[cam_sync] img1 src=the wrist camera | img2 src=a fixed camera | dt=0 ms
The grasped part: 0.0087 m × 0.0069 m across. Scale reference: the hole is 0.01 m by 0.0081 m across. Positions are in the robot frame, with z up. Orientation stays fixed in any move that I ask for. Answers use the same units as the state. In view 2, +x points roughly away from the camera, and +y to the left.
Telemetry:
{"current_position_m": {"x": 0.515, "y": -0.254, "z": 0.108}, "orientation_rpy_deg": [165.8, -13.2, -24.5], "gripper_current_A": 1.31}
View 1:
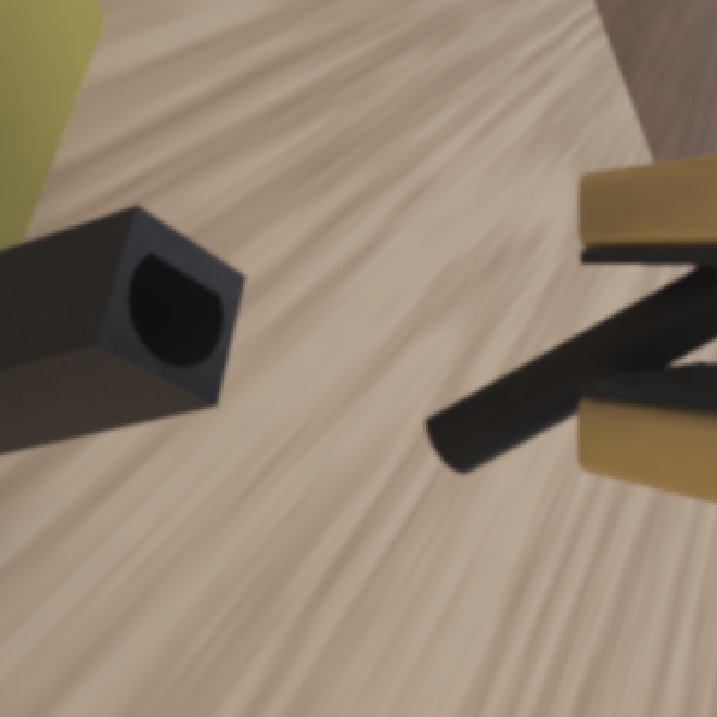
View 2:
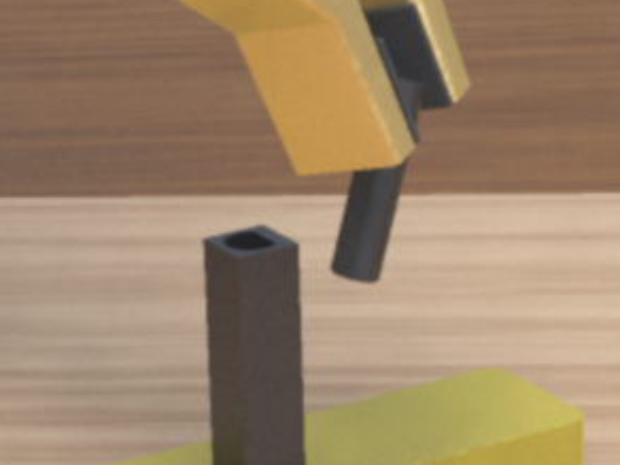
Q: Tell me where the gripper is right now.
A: {"x": 0.515, "y": -0.254, "z": 0.108}
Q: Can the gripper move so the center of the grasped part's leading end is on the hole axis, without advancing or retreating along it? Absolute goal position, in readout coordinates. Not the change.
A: {"x": 0.543, "y": -0.233, "z": 0.108}
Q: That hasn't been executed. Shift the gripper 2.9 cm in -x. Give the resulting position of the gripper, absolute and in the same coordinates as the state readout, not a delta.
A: {"x": 0.486, "y": -0.254, "z": 0.108}
